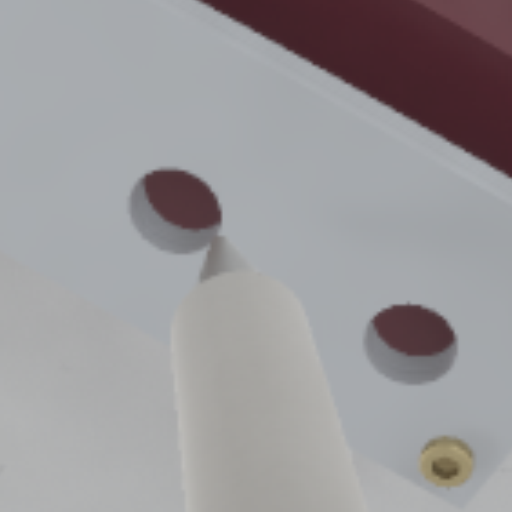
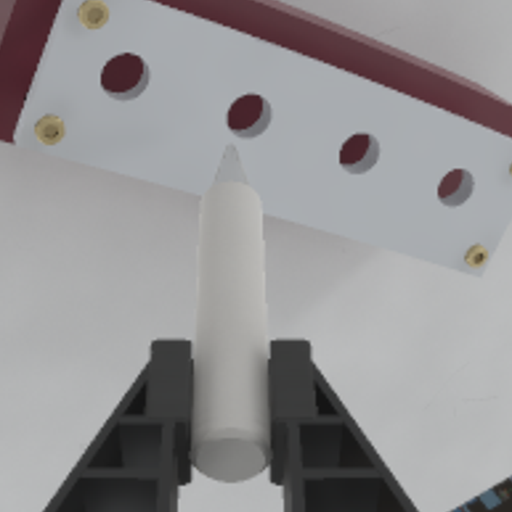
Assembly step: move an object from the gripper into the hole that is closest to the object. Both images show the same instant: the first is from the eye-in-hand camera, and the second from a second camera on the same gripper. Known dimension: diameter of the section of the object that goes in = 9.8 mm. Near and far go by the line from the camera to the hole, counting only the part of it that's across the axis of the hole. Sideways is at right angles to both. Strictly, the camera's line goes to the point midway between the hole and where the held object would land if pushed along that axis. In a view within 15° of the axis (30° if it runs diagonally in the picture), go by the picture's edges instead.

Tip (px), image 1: (220, 244)
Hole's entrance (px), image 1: (174, 211)
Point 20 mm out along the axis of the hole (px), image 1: (118, 306)
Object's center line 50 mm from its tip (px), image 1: (273, 503)
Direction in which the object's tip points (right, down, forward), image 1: [0.00, -0.35, 0.94]
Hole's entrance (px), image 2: (249, 116)
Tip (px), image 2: (230, 147)
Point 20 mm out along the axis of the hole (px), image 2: (281, 148)
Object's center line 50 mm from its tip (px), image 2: (230, 299)
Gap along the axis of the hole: 10 mm
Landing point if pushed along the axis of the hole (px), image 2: (216, 131)
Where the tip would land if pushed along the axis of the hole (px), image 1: (243, 199)
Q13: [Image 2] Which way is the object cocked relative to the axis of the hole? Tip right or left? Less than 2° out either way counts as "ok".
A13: Right
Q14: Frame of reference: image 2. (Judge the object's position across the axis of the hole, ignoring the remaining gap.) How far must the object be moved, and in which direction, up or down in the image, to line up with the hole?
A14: 3 mm up
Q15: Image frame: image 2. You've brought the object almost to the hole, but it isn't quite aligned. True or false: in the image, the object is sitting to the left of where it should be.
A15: True
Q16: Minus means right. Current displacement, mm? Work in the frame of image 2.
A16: 8 mm
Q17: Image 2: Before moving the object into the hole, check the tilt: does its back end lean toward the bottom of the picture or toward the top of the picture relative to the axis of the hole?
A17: Down
